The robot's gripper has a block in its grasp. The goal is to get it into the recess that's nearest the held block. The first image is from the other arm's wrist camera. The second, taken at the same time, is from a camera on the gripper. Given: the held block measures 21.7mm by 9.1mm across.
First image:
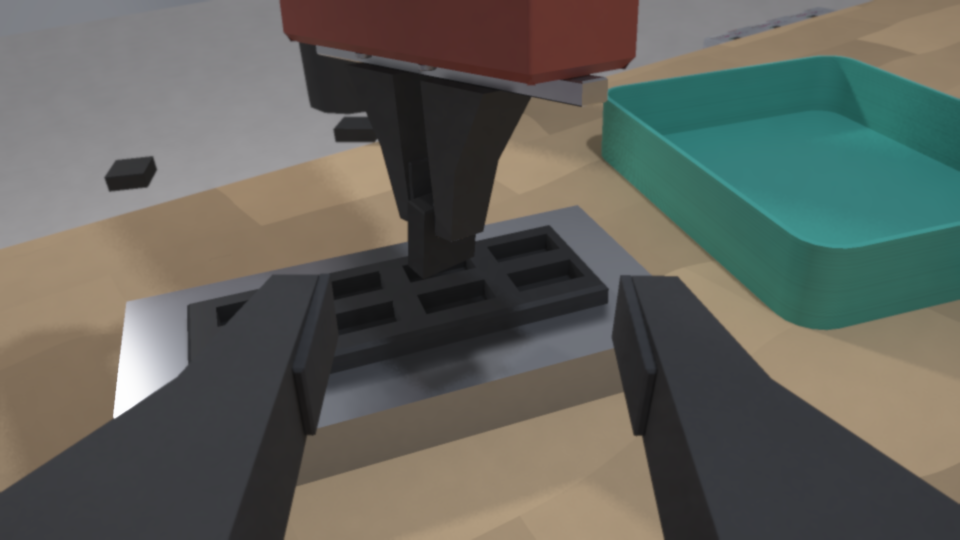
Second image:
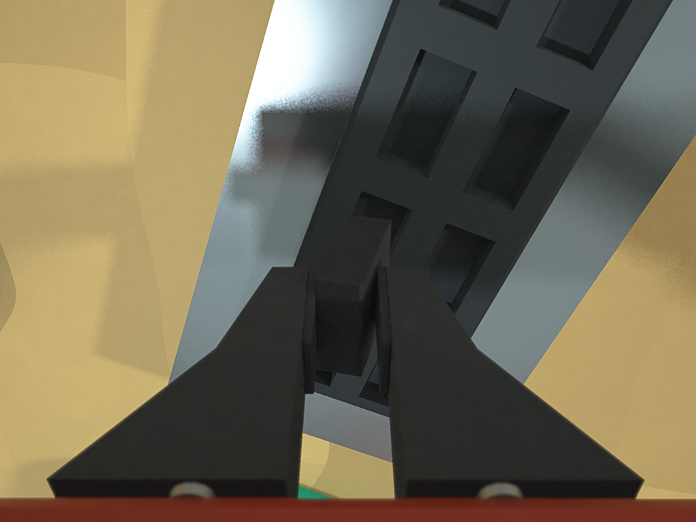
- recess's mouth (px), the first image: (456, 296)
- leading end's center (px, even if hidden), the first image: (441, 262)
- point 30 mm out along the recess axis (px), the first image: (449, 221)
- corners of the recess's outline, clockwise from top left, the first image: (416, 295), (484, 279), (496, 297), (426, 314)
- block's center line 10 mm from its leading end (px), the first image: (442, 238)
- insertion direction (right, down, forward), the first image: [0.06, 0.85, 0.53]
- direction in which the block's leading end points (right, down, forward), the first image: [-0.06, 0.78, 0.62]
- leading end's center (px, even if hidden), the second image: (369, 260)
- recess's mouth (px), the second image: (368, 244)
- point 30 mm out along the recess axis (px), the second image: (359, 311)
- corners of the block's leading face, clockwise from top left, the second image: (353, 216), (388, 220), (385, 300), (352, 296)
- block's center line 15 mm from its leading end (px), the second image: (353, 295)
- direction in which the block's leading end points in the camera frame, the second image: [0.25, -0.48, 0.84]
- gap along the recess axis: 15 mm
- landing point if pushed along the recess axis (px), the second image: (373, 230)
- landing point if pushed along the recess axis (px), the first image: (445, 299)
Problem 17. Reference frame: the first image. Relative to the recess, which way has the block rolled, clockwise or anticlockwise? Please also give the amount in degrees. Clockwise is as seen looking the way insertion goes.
20° anticlockwise
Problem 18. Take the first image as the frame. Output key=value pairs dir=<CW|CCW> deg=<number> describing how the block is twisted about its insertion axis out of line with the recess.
dir=CCW deg=20
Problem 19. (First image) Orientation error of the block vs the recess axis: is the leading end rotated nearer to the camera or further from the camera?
further
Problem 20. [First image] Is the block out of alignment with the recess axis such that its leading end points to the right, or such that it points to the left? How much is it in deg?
6° left
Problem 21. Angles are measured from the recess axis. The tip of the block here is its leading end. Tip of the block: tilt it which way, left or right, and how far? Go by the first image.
6° to the right
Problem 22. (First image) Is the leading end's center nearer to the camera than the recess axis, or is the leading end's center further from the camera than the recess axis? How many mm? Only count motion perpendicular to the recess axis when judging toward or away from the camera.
1 mm nearer
